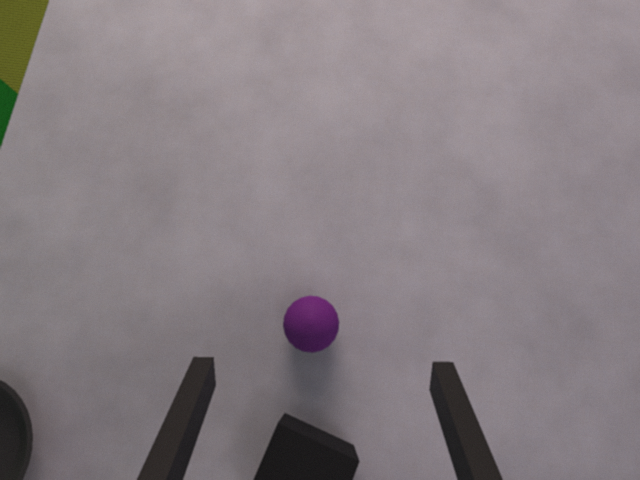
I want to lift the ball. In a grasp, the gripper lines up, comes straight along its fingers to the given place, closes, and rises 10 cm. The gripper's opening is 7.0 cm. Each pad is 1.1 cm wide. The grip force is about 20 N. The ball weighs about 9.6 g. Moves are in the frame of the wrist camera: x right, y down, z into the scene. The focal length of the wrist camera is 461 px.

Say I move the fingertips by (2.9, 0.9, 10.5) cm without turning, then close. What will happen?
A finger hits the ball on the way in.

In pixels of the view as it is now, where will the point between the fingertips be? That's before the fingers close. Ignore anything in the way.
(373, 333)

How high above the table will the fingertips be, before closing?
1.8 cm
